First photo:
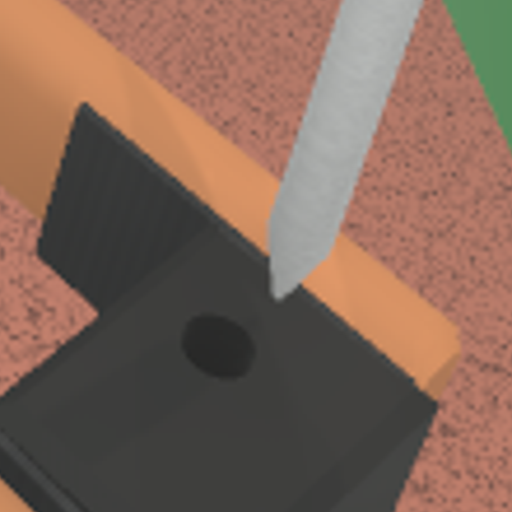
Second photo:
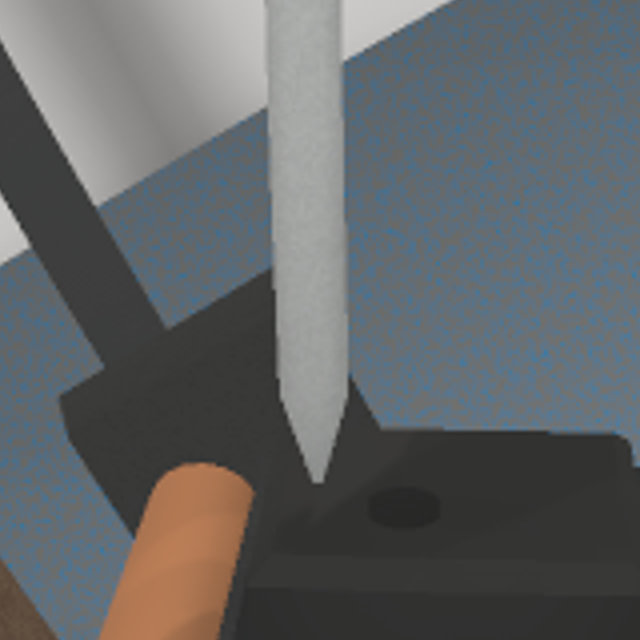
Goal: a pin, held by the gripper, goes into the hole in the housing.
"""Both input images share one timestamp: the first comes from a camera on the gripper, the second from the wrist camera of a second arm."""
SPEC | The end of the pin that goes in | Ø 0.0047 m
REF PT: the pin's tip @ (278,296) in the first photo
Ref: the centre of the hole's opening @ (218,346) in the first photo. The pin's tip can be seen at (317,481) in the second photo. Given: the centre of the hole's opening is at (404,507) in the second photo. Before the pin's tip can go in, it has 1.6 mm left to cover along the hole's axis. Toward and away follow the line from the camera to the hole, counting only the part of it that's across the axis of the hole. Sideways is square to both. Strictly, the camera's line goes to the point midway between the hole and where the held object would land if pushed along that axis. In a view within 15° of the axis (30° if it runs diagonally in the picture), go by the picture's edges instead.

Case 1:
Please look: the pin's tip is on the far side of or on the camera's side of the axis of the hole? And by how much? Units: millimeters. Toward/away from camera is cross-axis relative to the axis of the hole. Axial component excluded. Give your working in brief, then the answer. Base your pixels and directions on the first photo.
The first photo: tip at (278,296), hole at (218,346)
The second photo: tip at (317,481), hole at (404,507)
Let g be the gap along the axis, d the offset away from the first photo's camera, and s the offset to the right in the first photo
s ≈ 2.8 mm
In the first photo it looks 5.2 mm out along the axis: 0.62 g + 0.79 d - 0.01 s = 5.2
In the second photo it looks 1.8 mm out along the axis: 0.85 g - 0.19 d + 0.5 s = 1.8
Solving: g = 1.7 mm, d = 5.3 mm
So: far side, 5.3 mm
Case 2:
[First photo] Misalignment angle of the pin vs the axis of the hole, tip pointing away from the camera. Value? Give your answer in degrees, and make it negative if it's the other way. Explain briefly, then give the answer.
If it were straight, the pin would be seen about 40° from end-on
It's seen about 40° from end-on
Its tail end leans 40 - 40 = 0°
So: 0
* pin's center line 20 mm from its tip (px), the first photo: (340,120)
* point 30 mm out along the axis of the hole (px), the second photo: (406,90)
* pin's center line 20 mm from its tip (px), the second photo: (308,211)
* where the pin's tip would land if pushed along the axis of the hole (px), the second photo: (318,500)
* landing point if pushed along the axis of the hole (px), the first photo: (273,309)
